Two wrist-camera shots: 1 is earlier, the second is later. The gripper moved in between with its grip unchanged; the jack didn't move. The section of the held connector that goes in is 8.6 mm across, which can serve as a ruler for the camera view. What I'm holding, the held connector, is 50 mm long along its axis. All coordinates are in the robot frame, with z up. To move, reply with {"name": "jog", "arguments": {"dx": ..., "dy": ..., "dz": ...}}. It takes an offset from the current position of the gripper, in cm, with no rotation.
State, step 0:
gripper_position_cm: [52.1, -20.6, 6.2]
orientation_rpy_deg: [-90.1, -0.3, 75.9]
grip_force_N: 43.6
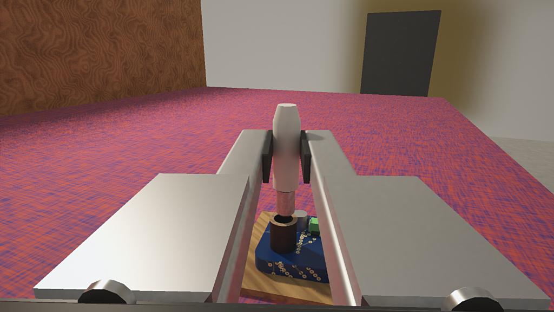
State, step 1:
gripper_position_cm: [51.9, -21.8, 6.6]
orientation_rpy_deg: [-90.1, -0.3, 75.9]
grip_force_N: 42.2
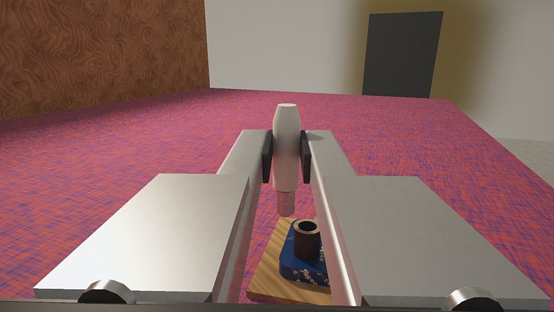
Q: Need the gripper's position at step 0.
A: [52.1, -20.6, 6.2]

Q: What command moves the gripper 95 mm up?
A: {"name": "jog", "arguments": {"dx": 0.0, "dy": 0.0, "dz": 9.5}}
